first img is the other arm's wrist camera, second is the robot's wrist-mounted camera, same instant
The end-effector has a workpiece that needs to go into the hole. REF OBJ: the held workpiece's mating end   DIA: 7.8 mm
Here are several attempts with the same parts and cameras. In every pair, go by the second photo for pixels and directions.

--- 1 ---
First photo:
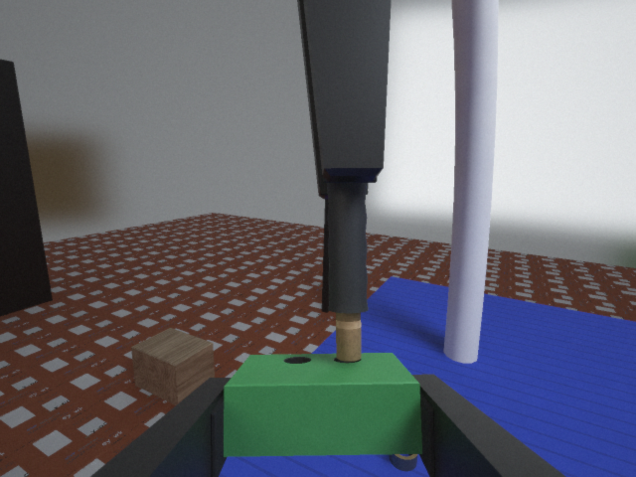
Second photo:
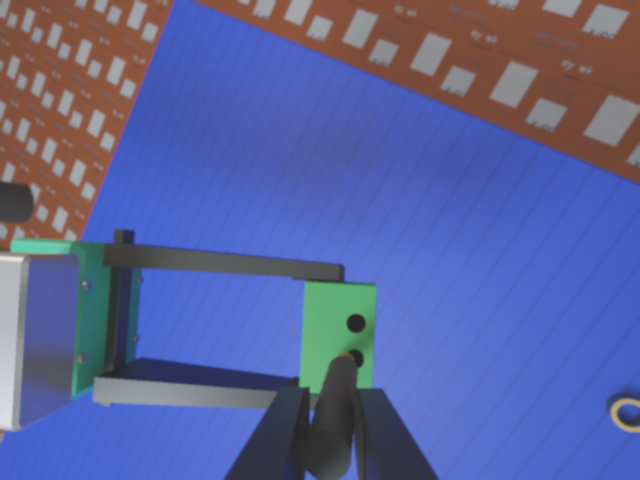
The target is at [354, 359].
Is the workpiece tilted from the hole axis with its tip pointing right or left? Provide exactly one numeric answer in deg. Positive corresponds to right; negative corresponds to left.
3
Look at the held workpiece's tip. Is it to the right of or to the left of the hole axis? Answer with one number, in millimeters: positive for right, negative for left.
-4
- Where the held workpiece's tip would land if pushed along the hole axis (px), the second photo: [345, 359]

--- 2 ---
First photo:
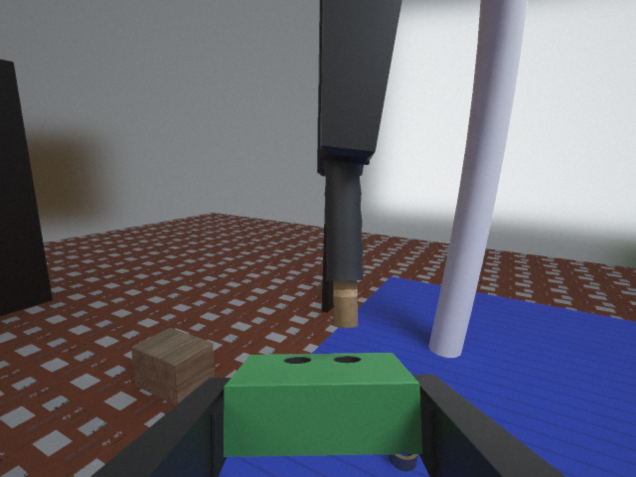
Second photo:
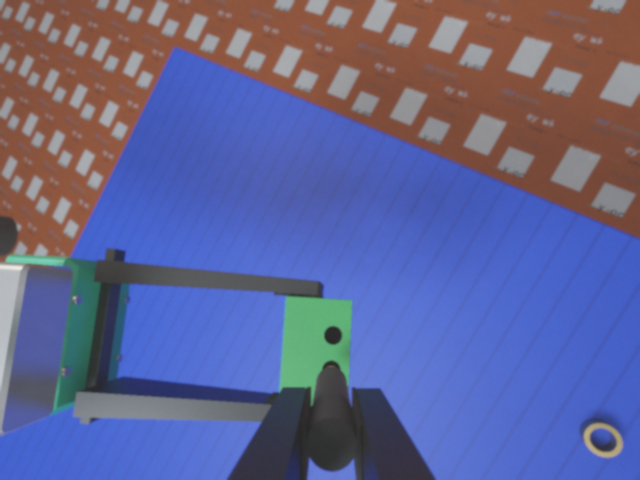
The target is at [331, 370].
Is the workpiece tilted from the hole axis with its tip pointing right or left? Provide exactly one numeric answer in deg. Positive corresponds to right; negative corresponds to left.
0
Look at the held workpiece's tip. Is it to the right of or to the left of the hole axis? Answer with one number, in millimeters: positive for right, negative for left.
0
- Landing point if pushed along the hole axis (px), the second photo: [331, 369]

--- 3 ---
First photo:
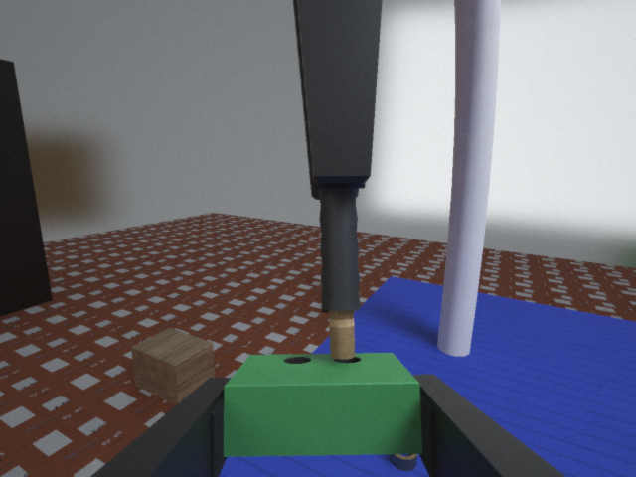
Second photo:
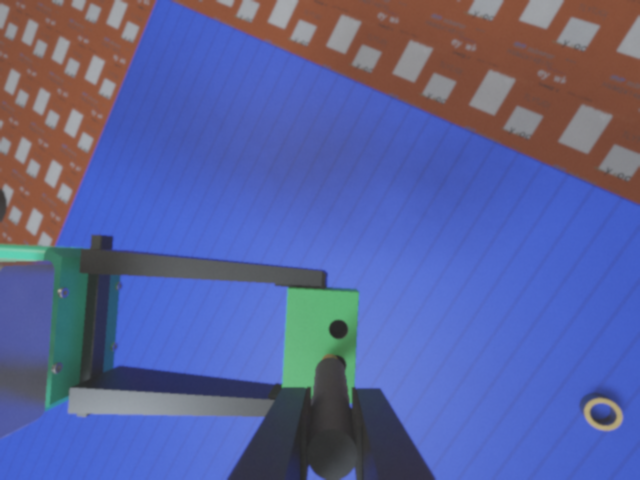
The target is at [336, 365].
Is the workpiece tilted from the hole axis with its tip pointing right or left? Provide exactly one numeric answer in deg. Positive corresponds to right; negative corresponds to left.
0
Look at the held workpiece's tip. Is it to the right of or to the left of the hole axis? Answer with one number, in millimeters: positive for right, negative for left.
-3
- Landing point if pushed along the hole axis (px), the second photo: [329, 361]

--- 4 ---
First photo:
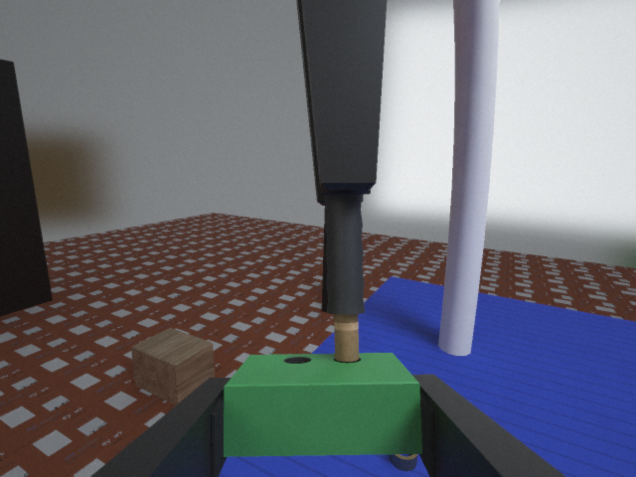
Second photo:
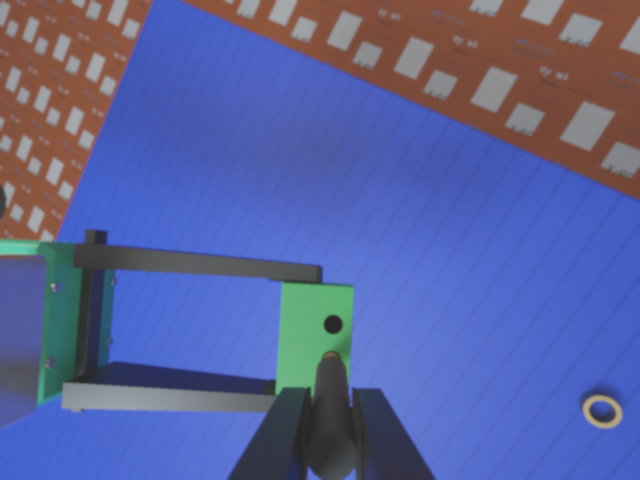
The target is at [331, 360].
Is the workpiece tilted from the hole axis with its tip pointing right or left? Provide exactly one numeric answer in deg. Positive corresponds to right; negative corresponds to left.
0
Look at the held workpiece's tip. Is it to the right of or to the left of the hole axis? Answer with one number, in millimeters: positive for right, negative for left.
0
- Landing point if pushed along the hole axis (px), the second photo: [331, 360]

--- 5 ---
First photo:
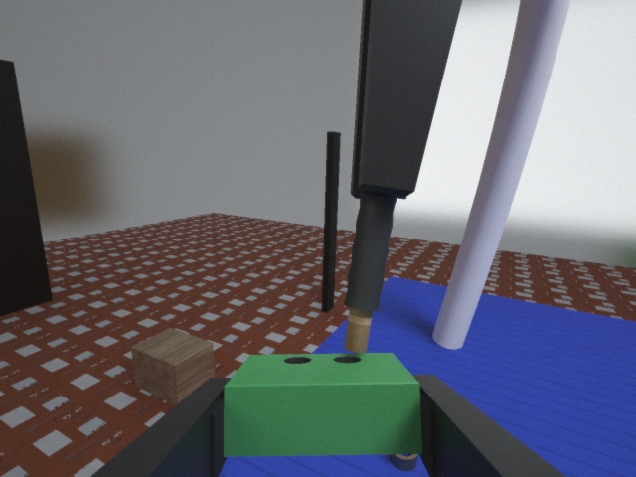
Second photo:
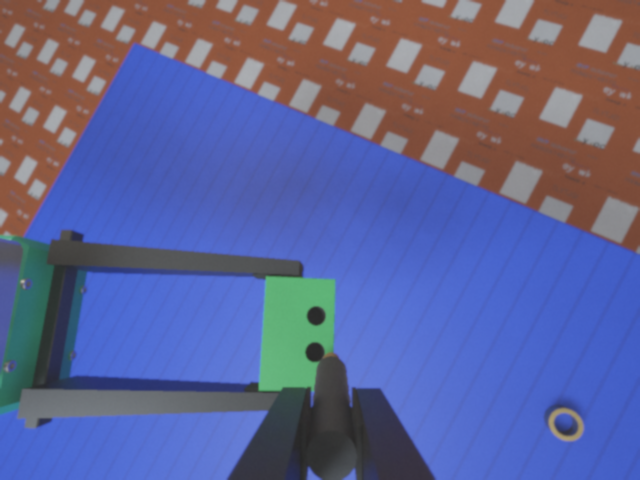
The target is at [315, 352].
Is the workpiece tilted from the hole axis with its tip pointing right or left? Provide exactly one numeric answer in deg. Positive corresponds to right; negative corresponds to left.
6
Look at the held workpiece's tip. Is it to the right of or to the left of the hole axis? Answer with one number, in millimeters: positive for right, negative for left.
7
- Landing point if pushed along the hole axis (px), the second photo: [331, 360]

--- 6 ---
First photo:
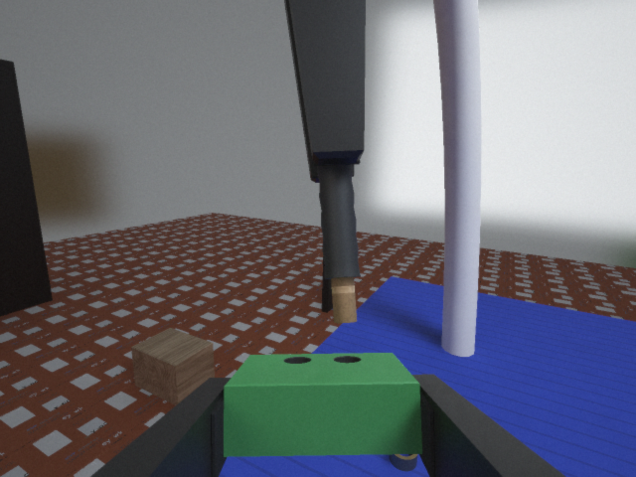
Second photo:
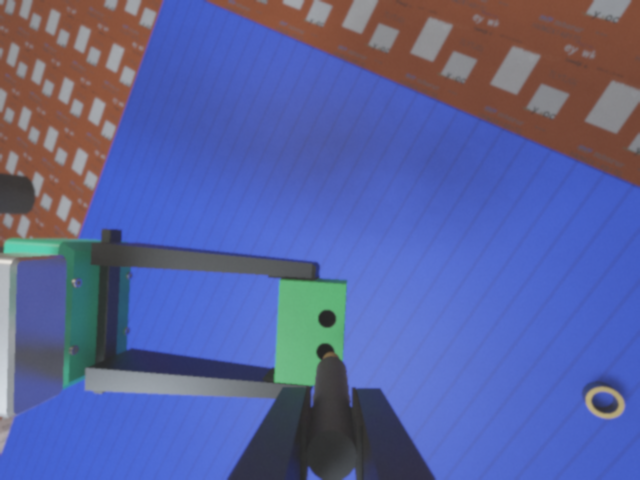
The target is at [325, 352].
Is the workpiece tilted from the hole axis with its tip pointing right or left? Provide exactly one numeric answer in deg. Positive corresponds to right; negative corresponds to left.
-3
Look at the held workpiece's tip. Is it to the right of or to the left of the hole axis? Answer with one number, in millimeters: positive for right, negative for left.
3
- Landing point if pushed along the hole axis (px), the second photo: [332, 352]
